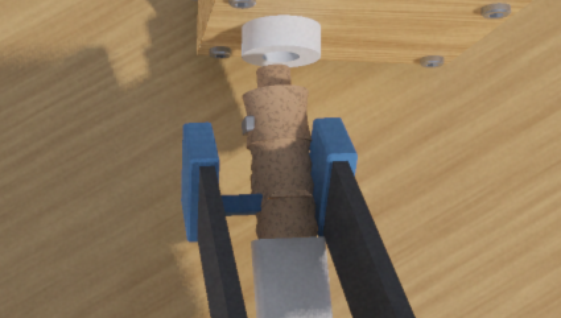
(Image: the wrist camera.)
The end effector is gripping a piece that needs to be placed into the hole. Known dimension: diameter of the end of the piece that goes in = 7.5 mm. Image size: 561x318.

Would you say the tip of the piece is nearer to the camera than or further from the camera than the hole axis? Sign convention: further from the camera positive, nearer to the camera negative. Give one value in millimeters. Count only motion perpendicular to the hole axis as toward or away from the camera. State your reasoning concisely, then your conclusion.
Tip at [272, 68], hole at [280, 56]
Gap along the axis ≈ 4.0 mm
Pushed straight in, it lands at [273, 51]
Its miss has a component of 5.2 px nearer to the camera
Scale that way ≈ 1.28 px/mm
Offset = 5.2 / 1.28 = 4.1 mm
Answer: -4.1

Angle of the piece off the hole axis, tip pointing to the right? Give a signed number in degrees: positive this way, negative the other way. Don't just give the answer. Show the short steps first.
Tip at [272, 68]
50 mm back along its center line: [292, 294]
If it were straight, that would be at [270, 294]
The difference has a component of 21.5 px to the right
At about 4.81 px/mm, that's 21.5 / 4.81 = 4.5 mm
Its back end leans asin(4.5 / 50) = 5° that way, so its tip points to the left
Answer: -5

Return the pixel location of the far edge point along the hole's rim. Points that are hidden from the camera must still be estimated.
[280, 62]

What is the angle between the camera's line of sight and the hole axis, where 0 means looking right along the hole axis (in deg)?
73

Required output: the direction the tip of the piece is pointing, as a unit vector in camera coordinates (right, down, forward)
[-0.04, -0.97, 0.23]

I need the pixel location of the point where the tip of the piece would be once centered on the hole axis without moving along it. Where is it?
[280, 73]
